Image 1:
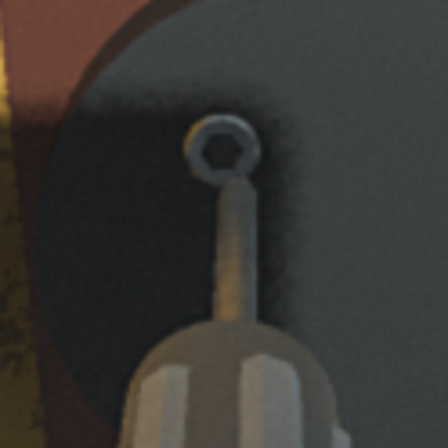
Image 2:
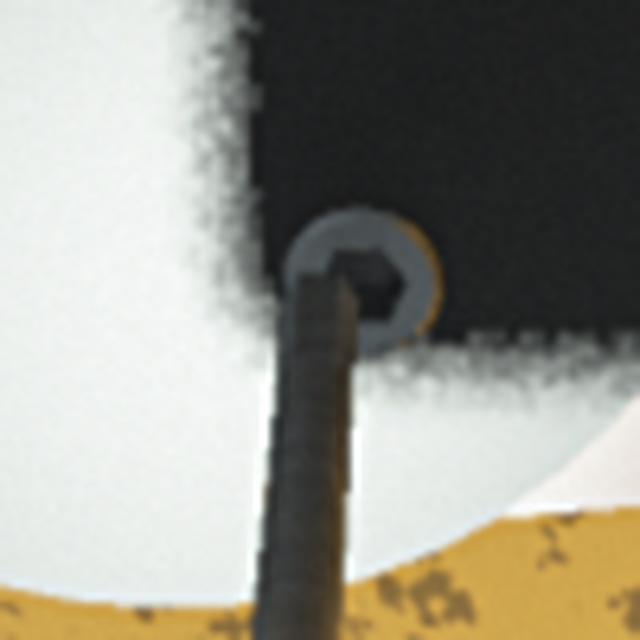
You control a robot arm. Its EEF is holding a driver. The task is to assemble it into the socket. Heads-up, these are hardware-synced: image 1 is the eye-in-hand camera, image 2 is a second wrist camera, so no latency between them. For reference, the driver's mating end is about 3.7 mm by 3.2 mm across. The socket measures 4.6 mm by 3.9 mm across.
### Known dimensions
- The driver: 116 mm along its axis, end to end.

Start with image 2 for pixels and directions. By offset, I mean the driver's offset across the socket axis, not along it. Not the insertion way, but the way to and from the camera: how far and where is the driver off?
1.8 mm too close to the camera
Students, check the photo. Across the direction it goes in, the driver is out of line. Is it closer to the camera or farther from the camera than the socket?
Closer
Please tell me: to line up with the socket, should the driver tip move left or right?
right
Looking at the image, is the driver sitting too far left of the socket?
Yes
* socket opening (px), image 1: (221, 152)
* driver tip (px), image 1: (238, 192)
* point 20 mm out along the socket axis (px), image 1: (221, 224)
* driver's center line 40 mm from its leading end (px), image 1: (232, 372)
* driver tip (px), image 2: (320, 301)
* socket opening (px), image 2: (362, 286)
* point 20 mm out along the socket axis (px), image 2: (345, 477)
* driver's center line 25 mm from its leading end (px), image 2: (302, 558)
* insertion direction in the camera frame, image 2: [-0.01, -0.57, 0.82]
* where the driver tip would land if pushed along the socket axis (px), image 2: (326, 247)
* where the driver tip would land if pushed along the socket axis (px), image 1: (237, 170)
